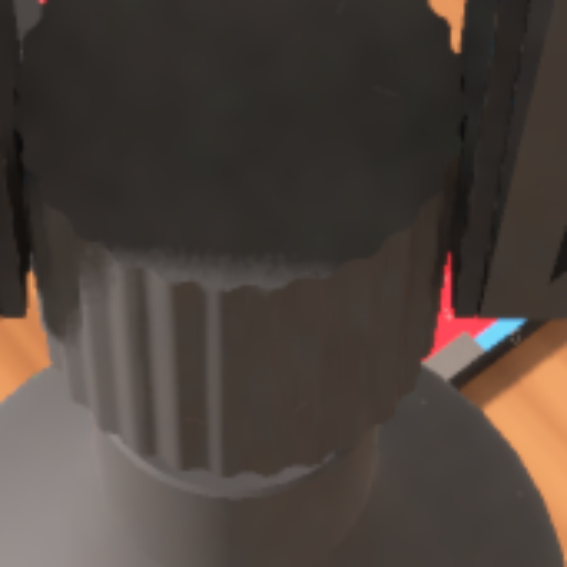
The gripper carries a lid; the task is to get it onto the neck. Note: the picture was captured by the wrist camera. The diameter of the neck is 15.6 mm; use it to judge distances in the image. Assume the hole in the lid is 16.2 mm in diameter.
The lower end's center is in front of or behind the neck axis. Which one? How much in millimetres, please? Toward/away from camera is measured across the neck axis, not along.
0 mm

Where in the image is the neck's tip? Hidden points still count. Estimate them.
[235, 360]

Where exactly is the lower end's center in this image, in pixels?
[239, 297]

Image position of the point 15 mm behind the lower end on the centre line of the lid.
[239, 131]

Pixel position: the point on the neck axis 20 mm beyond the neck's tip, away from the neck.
[235, 152]

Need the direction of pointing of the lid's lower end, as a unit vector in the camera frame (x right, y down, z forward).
[0.00, 0.47, 0.88]

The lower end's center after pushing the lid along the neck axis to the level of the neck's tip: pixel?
[239, 362]
